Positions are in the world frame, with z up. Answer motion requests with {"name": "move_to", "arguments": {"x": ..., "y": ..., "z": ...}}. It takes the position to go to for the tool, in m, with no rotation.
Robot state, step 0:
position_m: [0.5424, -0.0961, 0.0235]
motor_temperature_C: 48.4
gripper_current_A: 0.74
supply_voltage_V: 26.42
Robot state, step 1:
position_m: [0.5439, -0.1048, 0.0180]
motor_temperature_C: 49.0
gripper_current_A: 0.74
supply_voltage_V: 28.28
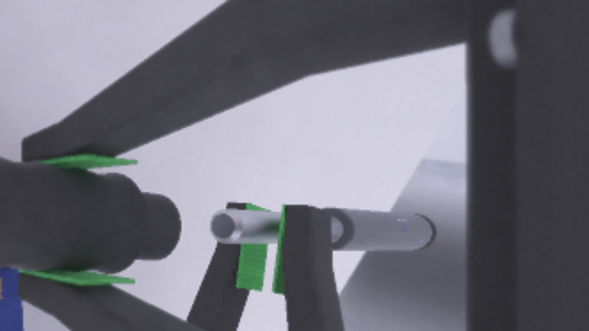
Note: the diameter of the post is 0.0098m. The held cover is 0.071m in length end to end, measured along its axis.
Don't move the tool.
{"name": "move_to", "arguments": {"x": 0.5439, "y": -0.1048, "z": 0.0180}}

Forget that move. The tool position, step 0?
[0.5424, -0.0961, 0.0235]
